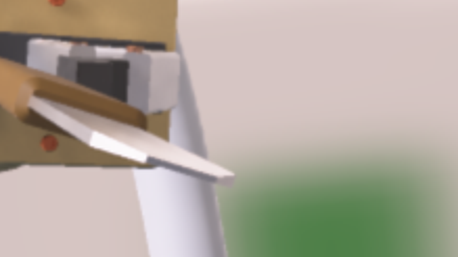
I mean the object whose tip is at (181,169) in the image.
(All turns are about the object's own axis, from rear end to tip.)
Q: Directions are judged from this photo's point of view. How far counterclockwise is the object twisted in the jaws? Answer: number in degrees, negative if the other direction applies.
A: -15

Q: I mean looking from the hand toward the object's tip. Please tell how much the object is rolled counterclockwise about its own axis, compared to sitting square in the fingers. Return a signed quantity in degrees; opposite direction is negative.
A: 15

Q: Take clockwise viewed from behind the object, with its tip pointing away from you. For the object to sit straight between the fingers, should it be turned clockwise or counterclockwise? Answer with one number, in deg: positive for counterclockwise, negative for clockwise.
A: -15

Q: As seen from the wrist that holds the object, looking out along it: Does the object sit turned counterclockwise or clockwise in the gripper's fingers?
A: Counterclockwise
